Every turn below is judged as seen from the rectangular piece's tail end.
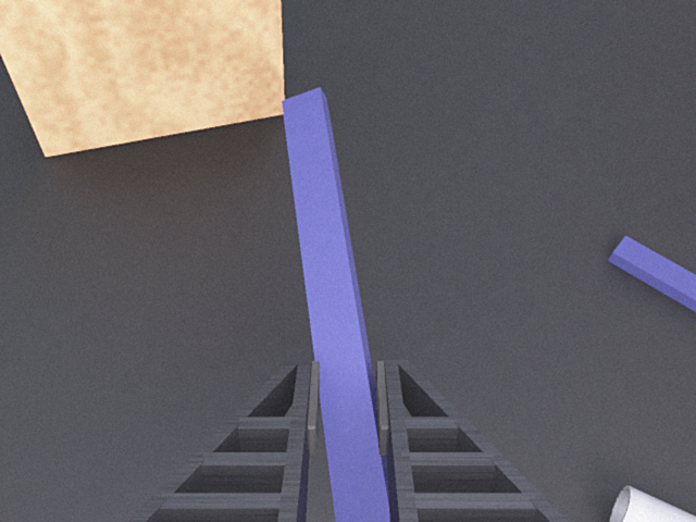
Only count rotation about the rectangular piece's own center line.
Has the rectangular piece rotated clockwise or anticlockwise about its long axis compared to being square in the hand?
anticlockwise
